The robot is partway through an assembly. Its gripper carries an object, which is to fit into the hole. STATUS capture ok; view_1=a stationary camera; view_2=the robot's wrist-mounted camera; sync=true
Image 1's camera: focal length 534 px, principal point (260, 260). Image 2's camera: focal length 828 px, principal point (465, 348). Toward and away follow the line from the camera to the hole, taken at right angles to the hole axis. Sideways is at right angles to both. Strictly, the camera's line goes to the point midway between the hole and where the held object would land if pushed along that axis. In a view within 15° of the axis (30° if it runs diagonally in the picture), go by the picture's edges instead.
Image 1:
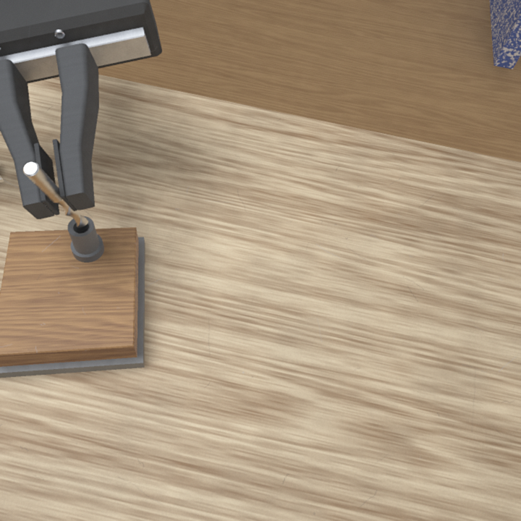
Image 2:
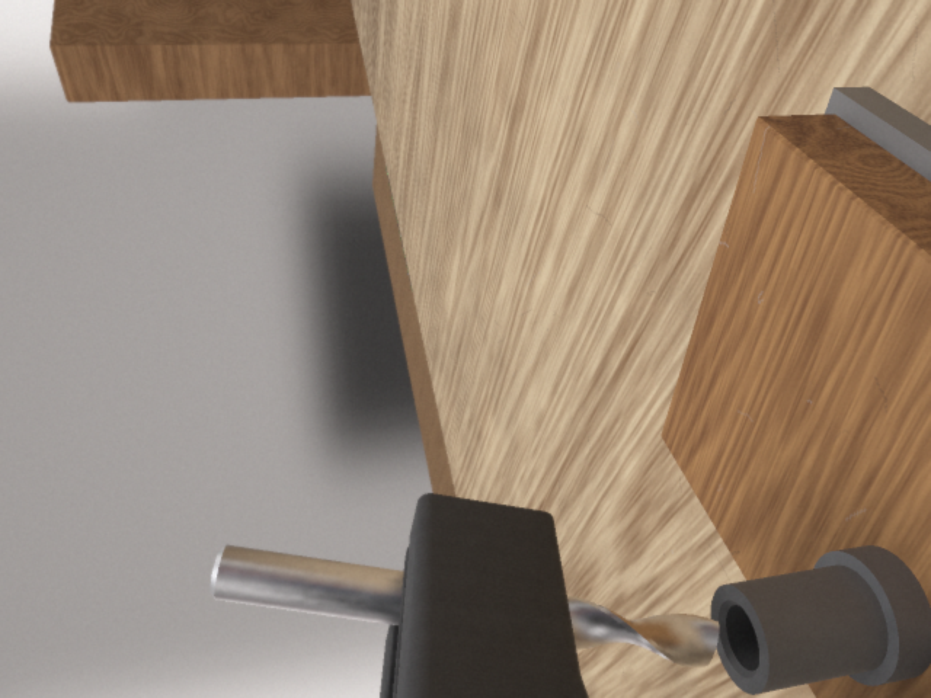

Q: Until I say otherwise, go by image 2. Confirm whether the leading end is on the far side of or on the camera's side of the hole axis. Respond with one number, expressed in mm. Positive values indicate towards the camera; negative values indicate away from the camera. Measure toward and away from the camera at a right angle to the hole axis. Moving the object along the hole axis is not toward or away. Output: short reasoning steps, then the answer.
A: Image 2: leading end at (711, 643), hole at (737, 638)
Image 1: leading end at (82, 224), hole at (80, 226)
Let g be the gap along the axis, d the offset away from image 2's camera, and s the offset downward in image 2
s ≈ 0.0 mm
In image 2 it looks 3.7 mm out along the axis: 0.89 g + 0.46 d = 3.7
In image 1 it looks 1.0 mm out along the axis: 0.62 g - 0.56 d + 0.55 s = 1.0
Solving: g = 3.2 mm, d = 1.8 mm
=> -1.8
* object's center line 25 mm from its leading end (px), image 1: (66, 206)
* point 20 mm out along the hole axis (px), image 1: (73, 204)
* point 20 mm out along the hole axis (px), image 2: (604, 664)
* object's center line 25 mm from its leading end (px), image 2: (539, 618)
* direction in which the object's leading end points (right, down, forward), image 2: [0.98, 0.18, 0.10]
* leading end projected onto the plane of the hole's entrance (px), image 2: (731, 639)
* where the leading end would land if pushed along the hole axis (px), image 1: (83, 227)
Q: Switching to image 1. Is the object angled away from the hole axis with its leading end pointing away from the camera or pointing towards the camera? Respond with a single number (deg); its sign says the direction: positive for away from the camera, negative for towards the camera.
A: 12
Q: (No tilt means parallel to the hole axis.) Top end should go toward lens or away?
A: away
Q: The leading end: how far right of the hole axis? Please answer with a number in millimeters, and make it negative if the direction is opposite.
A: 1.3
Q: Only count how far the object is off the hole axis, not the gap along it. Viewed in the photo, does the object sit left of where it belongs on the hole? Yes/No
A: No
